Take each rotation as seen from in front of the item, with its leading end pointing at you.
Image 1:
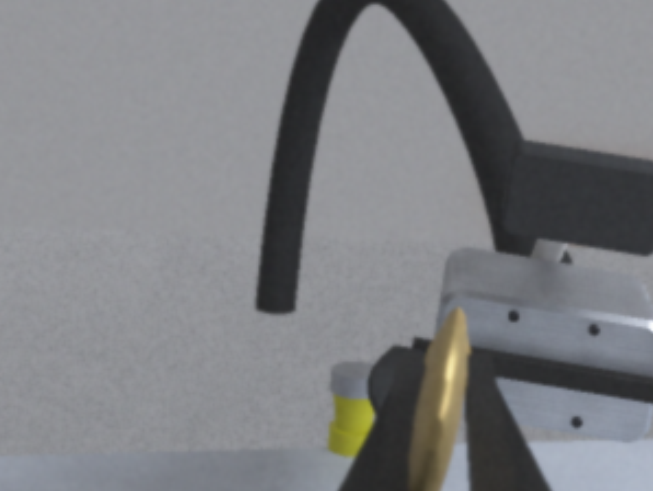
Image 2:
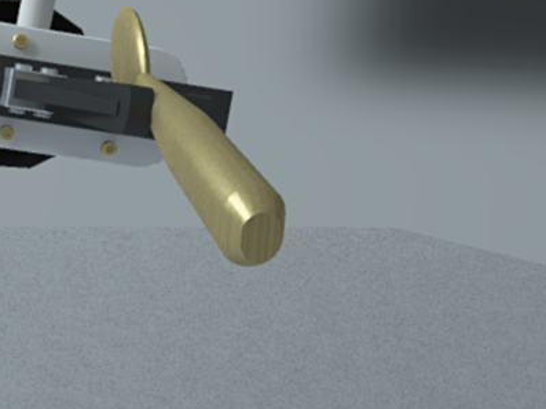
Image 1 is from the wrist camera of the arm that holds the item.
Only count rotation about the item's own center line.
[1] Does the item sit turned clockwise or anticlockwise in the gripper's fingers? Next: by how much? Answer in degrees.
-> Anticlockwise, 11.1°
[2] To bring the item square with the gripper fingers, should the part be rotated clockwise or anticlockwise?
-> Clockwise
